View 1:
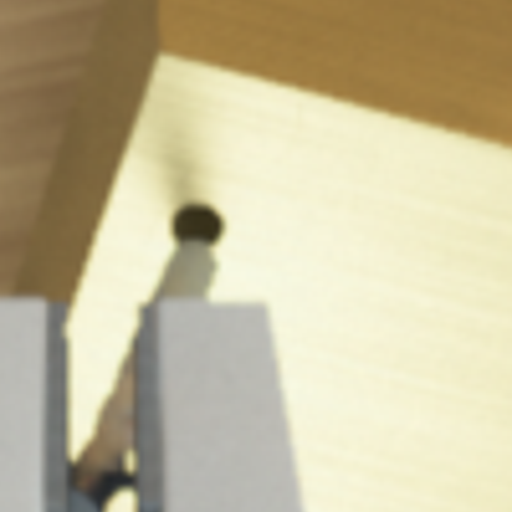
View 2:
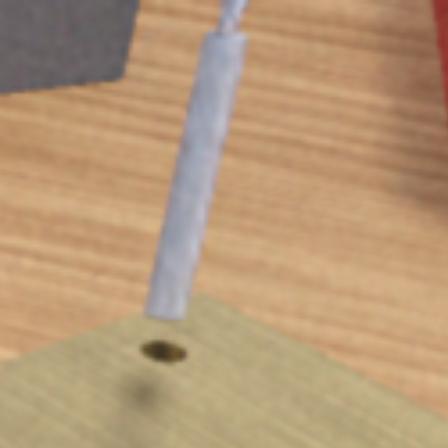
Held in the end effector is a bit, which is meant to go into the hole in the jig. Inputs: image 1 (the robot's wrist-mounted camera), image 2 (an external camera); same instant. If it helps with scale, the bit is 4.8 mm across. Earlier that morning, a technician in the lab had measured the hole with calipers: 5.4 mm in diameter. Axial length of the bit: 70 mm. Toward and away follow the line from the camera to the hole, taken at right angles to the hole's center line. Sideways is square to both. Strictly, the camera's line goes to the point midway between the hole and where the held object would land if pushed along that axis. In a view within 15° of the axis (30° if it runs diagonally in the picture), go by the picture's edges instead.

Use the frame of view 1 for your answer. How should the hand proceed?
Tilt the bit's tail end 6 degrees right and 17 degrees away from the camera, pivoting on its leading end. Shift the bit 1 mm right and 1 mm towards the camera. Then slide it straight in.
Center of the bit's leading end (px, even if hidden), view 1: x=193, y=264
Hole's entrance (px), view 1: x=197, y=227
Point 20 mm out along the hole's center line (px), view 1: x=205, y=342
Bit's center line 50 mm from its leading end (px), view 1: x=124, y=430
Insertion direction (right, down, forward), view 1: [0.00, -0.56, 0.83]
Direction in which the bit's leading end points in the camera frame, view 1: [0.13, -0.31, 0.94]
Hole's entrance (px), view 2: x=163, y=351
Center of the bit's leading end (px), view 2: x=163, y=319
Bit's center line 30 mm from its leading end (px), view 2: x=224, y=45
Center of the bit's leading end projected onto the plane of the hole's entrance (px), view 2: x=154, y=354
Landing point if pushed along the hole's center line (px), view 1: x=191, y=239
